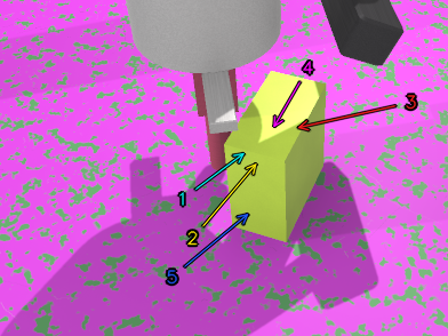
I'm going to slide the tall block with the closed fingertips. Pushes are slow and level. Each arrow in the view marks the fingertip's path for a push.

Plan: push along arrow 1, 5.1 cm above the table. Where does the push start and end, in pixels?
From (195, 189) to (243, 153)

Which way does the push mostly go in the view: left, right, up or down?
right

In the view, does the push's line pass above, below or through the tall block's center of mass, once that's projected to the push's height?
Through it

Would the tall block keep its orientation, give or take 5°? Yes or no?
Yes
